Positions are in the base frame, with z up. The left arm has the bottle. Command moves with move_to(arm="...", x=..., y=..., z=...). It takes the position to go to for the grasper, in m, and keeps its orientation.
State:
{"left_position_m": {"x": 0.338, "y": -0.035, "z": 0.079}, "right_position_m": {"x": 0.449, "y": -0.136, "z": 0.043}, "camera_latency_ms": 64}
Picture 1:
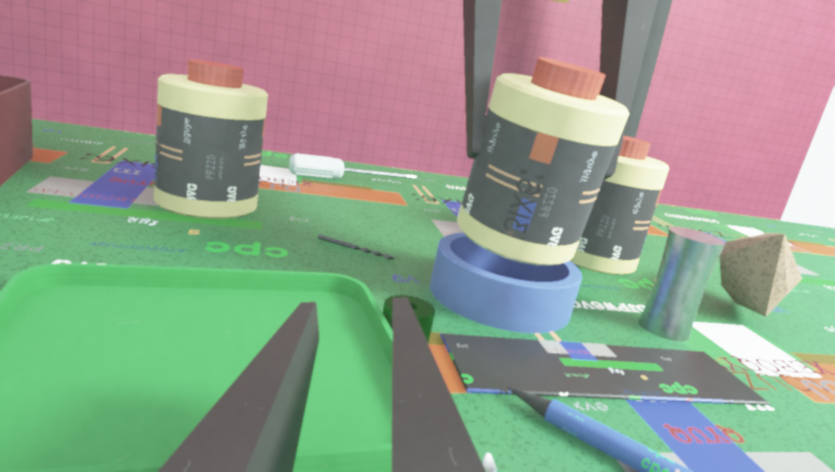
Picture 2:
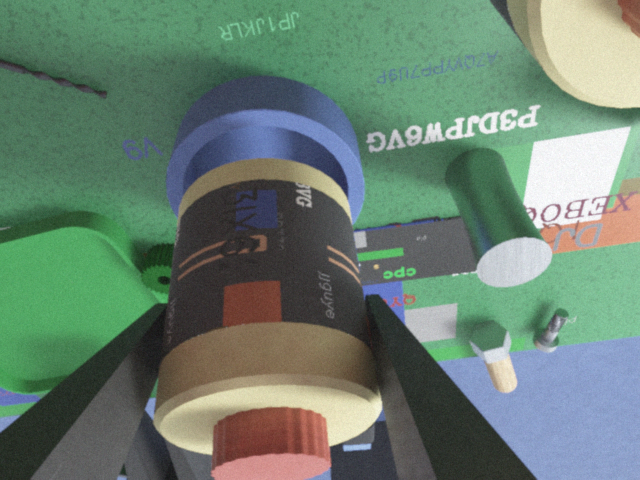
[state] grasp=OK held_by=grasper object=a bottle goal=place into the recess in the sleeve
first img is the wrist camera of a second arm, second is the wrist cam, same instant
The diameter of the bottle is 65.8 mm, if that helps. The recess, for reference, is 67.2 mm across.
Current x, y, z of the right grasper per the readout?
{"x": 0.449, "y": -0.136, "z": 0.043}

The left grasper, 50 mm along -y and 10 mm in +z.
move_to(arm="left", x=0.338, y=-0.085, z=0.089)

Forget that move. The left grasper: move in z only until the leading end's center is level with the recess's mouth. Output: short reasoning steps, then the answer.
Now at {"x": 0.338, "y": -0.035, "z": 0.079}
Move by {"x": 0.000, "y": 0.000, "z": -0.012}
x: 0.338 + 0.000 = 0.338
y: -0.035 + 0.000 = -0.035
z: 0.079 - 0.012 = 0.067
So: move_to(arm="left", x=0.338, y=-0.035, z=0.067)

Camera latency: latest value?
64 ms
